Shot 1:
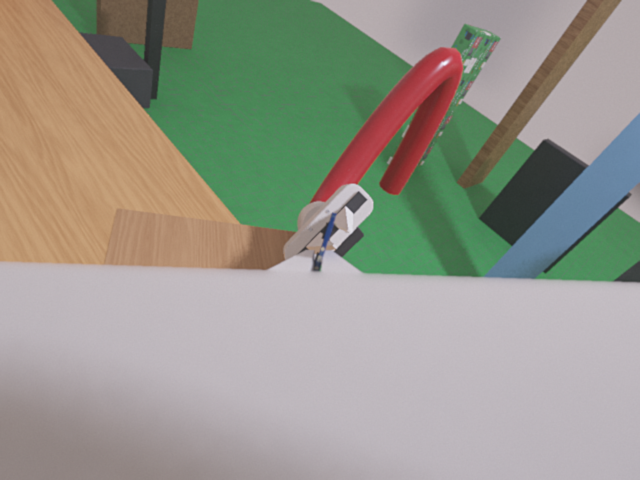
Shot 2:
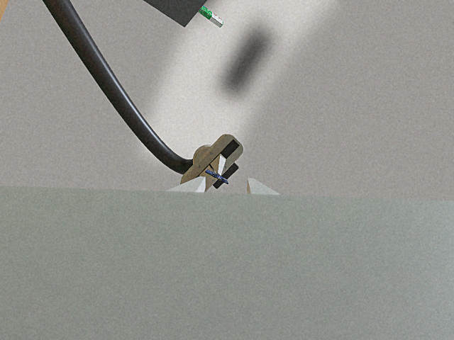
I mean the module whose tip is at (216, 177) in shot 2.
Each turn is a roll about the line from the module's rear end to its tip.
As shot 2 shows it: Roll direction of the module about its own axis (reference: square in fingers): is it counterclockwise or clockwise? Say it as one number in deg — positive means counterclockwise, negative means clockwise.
16
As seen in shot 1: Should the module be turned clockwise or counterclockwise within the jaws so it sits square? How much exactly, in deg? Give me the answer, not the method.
counterclockwise, 16 deg
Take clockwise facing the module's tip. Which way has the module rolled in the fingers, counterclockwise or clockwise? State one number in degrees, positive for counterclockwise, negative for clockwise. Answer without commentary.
16
